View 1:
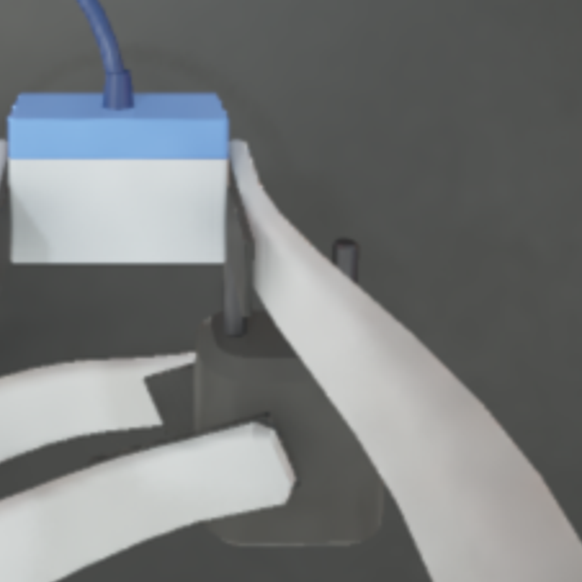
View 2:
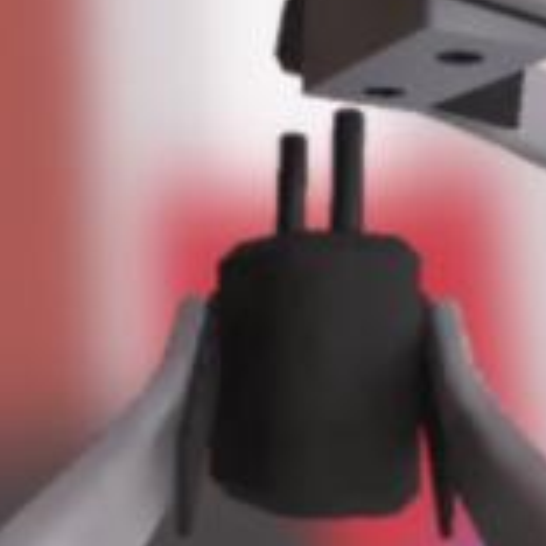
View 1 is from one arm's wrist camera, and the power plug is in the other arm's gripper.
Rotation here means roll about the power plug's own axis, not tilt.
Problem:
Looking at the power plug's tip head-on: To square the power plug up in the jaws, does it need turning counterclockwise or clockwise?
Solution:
Clockwise
